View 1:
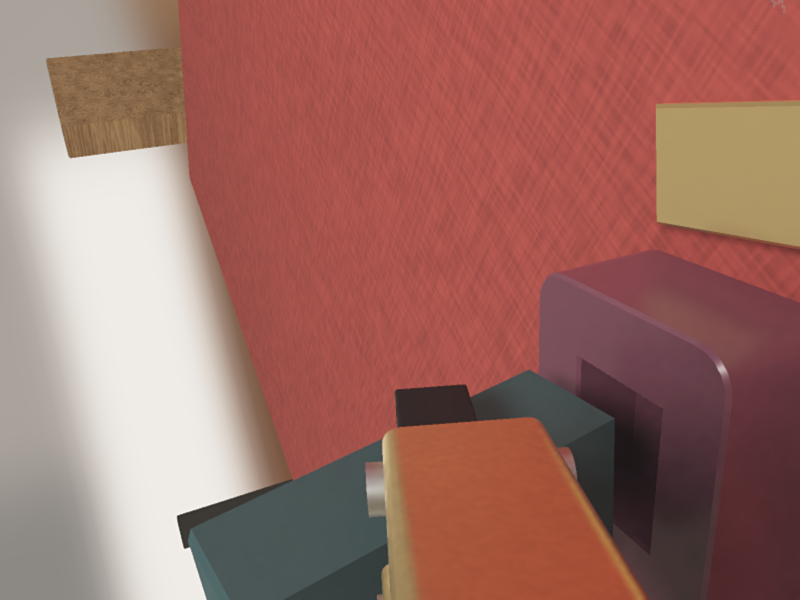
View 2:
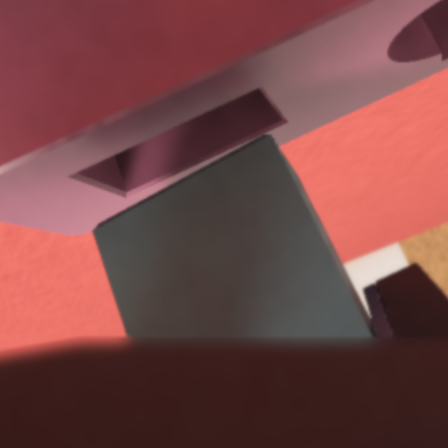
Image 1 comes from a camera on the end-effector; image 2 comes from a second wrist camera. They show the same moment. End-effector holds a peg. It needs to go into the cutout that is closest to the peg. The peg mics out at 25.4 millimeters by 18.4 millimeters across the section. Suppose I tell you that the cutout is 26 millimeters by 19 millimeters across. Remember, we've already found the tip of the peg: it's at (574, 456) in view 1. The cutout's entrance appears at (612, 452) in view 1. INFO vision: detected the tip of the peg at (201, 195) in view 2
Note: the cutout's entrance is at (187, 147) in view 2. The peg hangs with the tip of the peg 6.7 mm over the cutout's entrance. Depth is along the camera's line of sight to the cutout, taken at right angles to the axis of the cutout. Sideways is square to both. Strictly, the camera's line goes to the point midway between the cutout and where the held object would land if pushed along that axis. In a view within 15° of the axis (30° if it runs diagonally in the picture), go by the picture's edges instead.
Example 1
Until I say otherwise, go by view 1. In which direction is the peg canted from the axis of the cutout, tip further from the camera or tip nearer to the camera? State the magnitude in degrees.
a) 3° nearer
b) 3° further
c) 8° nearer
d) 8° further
b
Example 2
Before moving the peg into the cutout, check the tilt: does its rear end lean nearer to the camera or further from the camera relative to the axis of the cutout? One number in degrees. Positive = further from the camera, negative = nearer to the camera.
-3
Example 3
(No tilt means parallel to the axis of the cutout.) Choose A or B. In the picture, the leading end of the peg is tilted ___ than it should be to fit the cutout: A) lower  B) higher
B
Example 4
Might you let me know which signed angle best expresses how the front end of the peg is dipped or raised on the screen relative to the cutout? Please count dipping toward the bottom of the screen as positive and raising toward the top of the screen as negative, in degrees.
-8°
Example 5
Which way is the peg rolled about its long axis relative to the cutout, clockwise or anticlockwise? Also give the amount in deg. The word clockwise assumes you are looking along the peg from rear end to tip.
Clockwise, 1°
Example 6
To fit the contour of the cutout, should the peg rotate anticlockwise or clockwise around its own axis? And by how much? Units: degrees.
Anticlockwise, 1°
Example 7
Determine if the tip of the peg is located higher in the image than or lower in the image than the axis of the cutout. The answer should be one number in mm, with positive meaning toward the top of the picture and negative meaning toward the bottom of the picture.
1.5
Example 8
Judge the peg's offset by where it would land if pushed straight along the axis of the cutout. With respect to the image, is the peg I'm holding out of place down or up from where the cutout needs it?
up
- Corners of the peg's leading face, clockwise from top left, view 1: (537, 374), (614, 418), (612, 540), (541, 486)
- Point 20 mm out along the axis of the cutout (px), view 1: (508, 490)
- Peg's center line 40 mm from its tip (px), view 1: (361, 575)
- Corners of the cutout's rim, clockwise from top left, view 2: (73, 175), (258, 89), (284, 123), (128, 195)
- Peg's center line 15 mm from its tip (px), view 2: (244, 297)
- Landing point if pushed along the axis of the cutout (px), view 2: (185, 151)
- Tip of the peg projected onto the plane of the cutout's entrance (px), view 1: (607, 444)
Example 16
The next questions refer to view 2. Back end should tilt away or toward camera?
away
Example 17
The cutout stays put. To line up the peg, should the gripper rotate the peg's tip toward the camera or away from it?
Rotate the tip 8° toward the camera.
